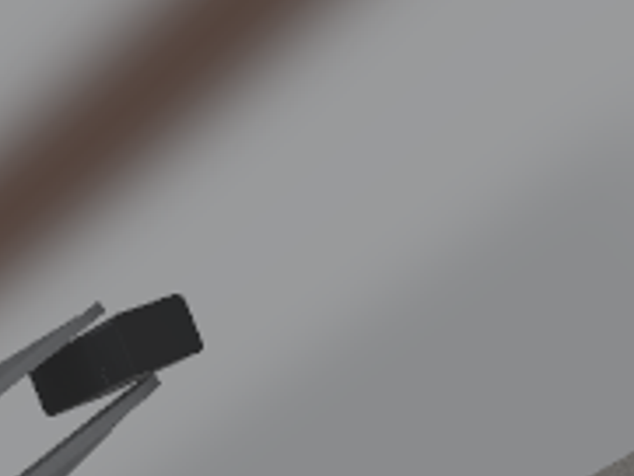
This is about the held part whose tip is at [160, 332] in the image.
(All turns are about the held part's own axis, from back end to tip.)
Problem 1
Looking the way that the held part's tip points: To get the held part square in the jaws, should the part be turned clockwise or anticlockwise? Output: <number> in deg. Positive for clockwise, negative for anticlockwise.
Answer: 16
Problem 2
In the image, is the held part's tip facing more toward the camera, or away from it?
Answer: Toward
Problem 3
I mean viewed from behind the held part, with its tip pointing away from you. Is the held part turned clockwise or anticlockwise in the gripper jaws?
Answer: Anticlockwise
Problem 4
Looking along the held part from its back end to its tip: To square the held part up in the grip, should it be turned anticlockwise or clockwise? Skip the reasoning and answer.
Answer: Clockwise
